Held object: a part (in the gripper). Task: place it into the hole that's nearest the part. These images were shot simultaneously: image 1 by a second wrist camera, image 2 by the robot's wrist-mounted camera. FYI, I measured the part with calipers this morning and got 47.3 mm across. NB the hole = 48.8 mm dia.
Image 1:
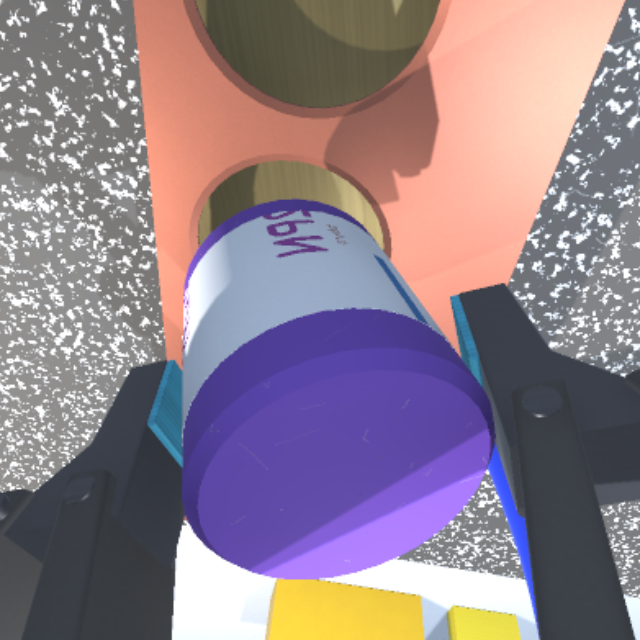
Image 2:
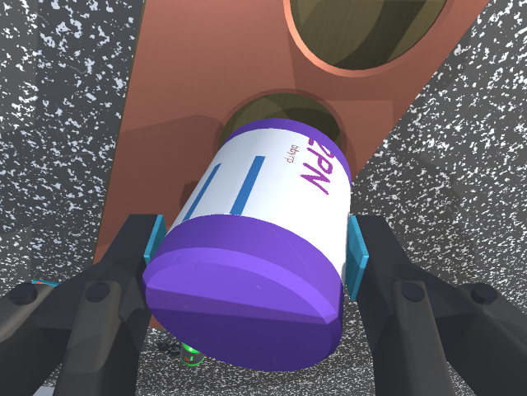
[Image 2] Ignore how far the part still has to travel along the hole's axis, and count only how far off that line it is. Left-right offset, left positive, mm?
0.9 mm
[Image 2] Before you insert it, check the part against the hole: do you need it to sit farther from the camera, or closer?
Farther
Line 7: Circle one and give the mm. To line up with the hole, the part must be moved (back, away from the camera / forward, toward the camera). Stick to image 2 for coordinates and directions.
Back, away from the camera, 1.3 mm
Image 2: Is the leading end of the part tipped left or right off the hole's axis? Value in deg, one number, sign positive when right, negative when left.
17
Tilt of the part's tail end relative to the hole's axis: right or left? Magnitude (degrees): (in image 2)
17 deg left
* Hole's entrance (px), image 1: (290, 251)
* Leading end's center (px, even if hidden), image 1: (287, 291)
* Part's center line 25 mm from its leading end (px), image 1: (308, 355)
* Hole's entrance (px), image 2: (280, 153)
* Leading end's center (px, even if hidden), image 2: (282, 177)
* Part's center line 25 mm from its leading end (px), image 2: (266, 226)
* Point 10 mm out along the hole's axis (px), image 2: (283, 168)
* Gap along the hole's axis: 16.9 mm
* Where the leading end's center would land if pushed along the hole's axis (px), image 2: (277, 151)
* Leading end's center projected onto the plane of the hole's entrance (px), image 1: (295, 253)
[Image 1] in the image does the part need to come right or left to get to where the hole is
left
